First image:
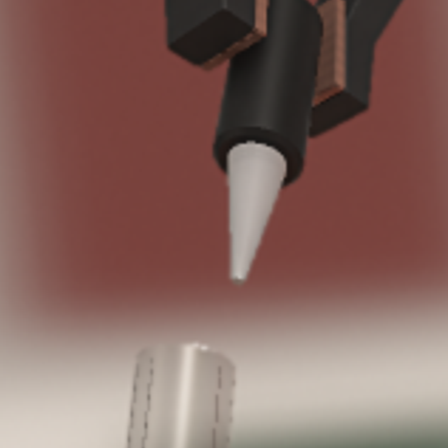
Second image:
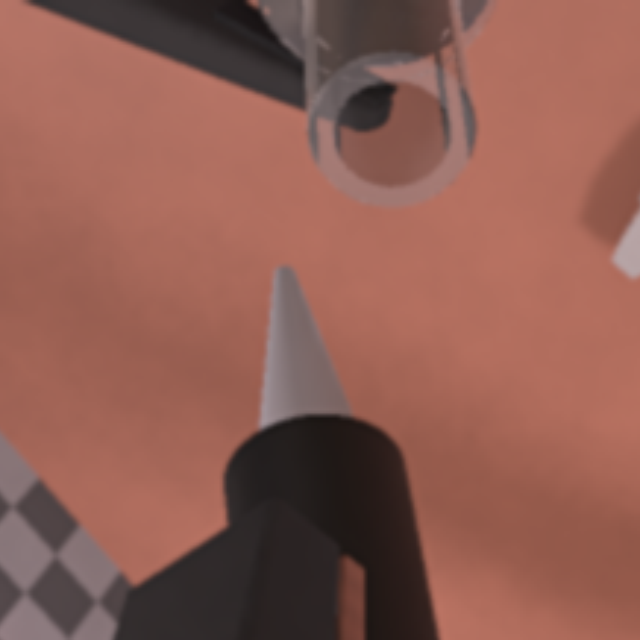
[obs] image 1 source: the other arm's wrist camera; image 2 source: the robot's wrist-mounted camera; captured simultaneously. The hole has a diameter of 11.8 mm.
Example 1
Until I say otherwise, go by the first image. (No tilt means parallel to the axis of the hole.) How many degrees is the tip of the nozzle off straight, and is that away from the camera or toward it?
5°, toward the camera

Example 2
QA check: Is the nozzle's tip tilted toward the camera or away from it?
The tip is tilted 5° toward the camera.

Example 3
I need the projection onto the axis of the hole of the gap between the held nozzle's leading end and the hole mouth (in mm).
11 mm

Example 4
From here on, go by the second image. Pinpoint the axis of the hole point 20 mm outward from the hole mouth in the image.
(403, 260)

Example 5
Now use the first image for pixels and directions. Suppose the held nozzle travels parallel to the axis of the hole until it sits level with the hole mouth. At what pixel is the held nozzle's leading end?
(233, 339)

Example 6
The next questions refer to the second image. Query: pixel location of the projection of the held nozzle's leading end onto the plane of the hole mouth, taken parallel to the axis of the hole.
(284, 207)

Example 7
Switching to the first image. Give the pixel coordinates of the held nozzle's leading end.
(238, 281)

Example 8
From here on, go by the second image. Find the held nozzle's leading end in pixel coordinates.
(284, 273)

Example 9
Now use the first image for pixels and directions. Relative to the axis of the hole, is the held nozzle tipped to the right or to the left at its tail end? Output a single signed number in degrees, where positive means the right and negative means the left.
4

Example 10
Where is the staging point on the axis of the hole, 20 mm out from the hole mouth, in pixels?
(196, 264)

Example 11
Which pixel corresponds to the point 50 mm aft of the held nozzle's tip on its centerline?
(273, 65)

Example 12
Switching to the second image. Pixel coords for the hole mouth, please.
(392, 135)

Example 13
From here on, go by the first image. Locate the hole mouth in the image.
(186, 364)

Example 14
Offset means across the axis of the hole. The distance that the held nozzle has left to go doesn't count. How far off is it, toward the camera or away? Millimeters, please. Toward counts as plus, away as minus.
+12 mm

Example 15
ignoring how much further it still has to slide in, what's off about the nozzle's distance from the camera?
it's too close

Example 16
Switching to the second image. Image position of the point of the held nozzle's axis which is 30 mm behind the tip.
(319, 503)
